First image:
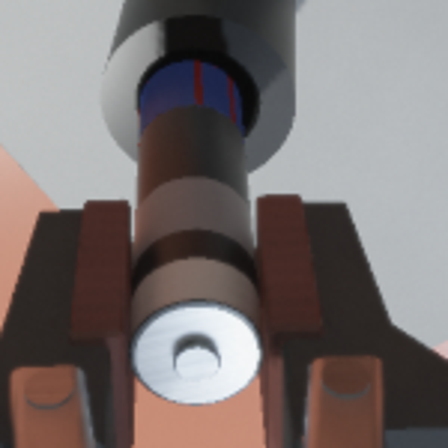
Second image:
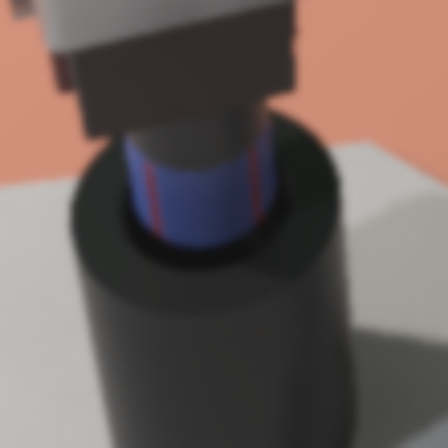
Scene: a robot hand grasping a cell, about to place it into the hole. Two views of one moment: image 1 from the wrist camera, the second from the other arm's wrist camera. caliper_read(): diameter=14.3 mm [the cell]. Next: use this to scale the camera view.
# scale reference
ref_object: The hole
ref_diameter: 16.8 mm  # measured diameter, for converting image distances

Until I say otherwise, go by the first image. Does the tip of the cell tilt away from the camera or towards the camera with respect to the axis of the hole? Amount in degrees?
1° away
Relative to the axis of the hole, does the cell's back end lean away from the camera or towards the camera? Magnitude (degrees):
1° towards
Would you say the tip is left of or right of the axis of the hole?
left
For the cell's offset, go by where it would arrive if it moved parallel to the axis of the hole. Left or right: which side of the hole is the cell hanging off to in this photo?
left
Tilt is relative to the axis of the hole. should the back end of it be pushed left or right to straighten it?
left
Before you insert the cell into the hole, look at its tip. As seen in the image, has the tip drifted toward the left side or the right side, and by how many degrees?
The left side, 5 degrees
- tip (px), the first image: x=190, y=103
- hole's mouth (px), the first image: x=197, y=102
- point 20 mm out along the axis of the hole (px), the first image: x=186, y=184
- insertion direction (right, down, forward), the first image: [0.06, -0.38, 0.92]
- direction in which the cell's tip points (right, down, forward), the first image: [-0.03, -0.38, 0.92]
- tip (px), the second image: x=205, y=188
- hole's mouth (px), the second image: x=206, y=201
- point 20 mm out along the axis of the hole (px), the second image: x=187, y=58
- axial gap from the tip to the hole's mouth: 0.07 cm
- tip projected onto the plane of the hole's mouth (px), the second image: x=205, y=193
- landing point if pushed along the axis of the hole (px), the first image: x=190, y=101
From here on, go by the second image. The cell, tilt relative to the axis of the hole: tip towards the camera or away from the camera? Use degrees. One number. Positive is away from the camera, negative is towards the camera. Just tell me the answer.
5
